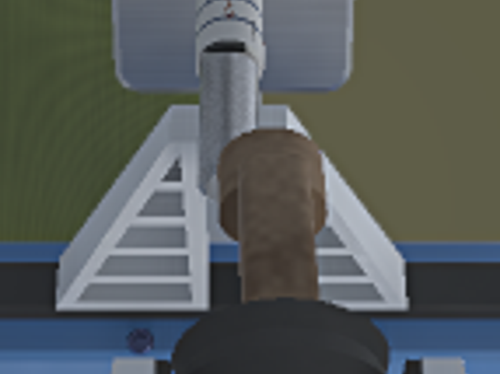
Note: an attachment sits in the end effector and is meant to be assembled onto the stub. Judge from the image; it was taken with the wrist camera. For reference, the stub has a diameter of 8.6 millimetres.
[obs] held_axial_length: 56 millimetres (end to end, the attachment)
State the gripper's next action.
Shift the attachment 6 mm left and 10 mm farther from the camera. Then slide it straight on.
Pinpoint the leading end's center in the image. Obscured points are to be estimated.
(270, 163)
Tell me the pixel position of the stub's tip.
(228, 188)
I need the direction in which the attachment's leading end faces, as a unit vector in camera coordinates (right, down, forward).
[-0.02, -0.75, 0.66]
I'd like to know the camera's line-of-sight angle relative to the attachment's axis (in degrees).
46.4
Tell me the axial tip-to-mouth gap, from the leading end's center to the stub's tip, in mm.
5
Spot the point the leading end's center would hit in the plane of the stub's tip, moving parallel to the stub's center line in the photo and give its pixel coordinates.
(269, 134)
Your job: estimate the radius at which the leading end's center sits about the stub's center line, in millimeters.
12
